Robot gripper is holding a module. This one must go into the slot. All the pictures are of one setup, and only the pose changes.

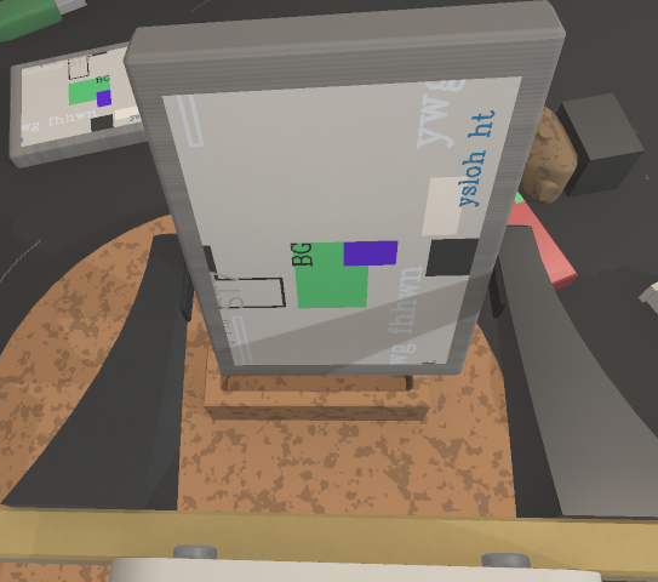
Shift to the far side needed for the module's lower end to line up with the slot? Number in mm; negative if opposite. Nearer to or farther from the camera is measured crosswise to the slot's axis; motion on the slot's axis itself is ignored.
+8
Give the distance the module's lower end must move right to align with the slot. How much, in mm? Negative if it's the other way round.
-5
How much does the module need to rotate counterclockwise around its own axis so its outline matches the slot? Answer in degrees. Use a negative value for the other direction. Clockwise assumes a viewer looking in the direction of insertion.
0.0
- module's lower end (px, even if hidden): (338, 361)
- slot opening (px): (314, 374)

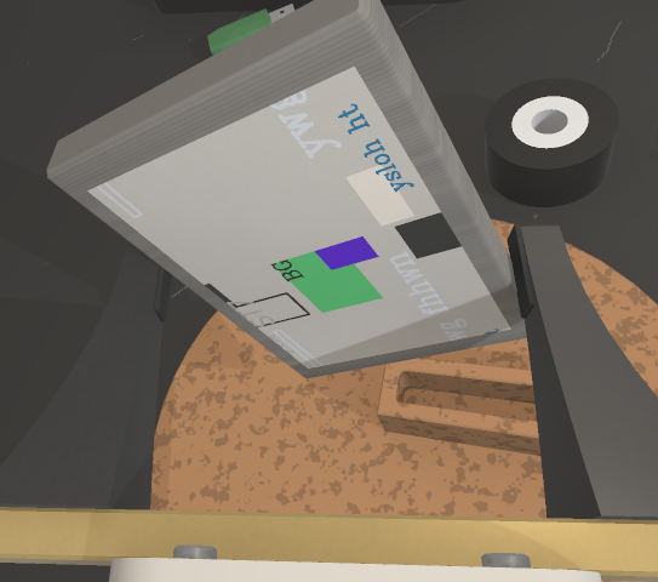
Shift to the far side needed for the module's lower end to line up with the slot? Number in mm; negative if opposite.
0
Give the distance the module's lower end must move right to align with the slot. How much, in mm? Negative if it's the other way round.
+17
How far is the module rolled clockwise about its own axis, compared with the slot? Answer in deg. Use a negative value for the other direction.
-11.1
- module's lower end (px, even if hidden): (409, 344)
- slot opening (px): (500, 398)

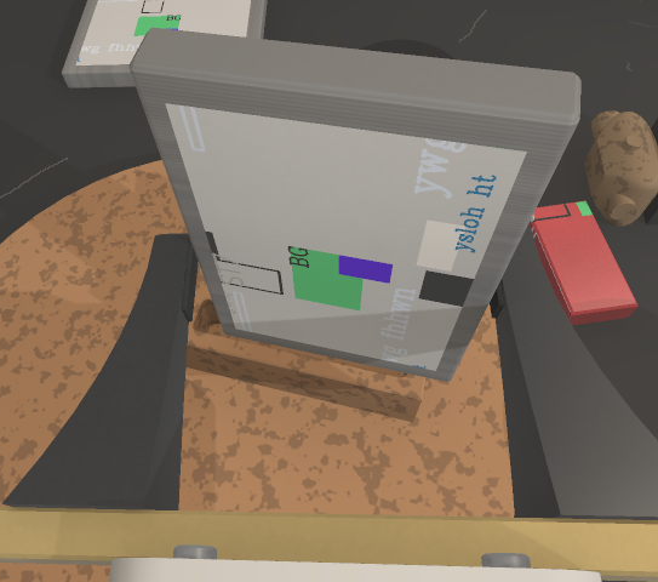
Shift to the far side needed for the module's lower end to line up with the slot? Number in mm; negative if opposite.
+5
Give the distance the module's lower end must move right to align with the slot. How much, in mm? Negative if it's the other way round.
-8
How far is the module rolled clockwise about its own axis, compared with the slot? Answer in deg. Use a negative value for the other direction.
-0.7
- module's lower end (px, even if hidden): (335, 343)
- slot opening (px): (299, 335)

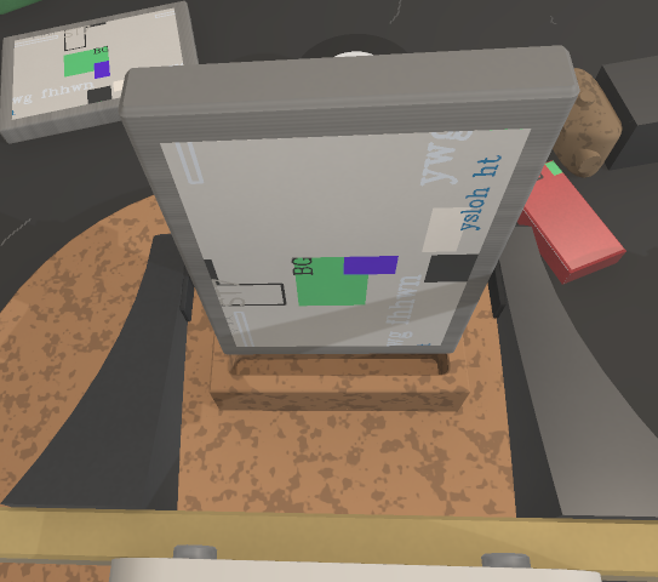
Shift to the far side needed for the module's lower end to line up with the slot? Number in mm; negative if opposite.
0
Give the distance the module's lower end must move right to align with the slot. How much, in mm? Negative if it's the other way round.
0
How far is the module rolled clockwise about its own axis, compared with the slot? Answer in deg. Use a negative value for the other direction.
0.0
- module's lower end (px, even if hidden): (336, 338)
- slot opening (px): (336, 356)

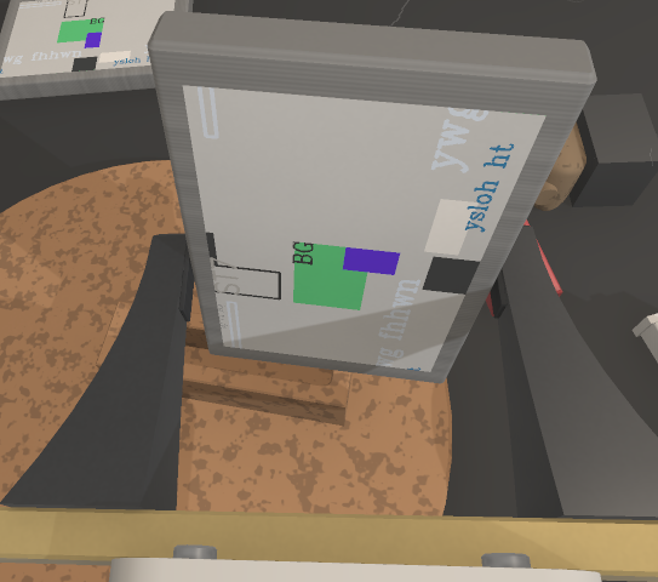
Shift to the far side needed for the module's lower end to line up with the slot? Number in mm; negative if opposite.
+10
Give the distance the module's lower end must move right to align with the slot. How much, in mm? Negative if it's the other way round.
-21
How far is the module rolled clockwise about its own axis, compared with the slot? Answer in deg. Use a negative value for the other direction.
-3.5
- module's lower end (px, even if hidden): (325, 354)
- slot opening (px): (224, 350)

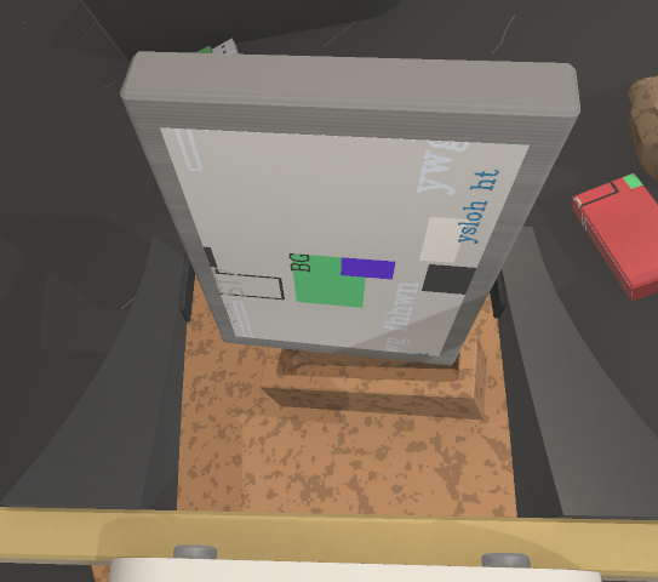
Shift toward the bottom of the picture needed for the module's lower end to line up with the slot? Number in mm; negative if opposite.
-9
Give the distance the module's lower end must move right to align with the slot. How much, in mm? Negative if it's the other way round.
-4
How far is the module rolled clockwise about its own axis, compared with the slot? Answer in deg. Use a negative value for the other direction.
-4.0
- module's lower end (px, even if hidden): (336, 338)
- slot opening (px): (361, 362)

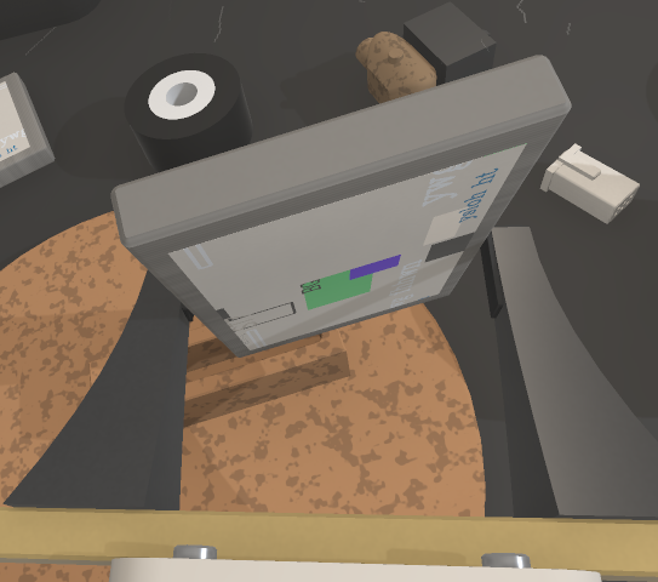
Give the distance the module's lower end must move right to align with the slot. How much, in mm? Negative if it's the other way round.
-29
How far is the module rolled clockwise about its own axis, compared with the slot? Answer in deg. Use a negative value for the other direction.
+0.7
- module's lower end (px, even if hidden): (338, 311)
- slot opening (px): (211, 356)

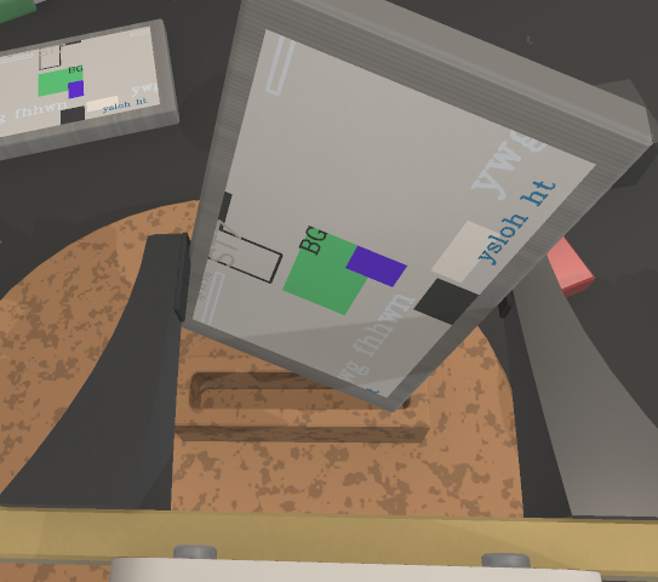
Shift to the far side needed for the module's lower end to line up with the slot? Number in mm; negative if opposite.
-2
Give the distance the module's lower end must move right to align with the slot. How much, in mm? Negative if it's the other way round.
+1
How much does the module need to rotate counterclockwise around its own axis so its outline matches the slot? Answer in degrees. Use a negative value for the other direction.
+16.2
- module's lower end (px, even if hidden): (288, 356)
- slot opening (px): (297, 389)
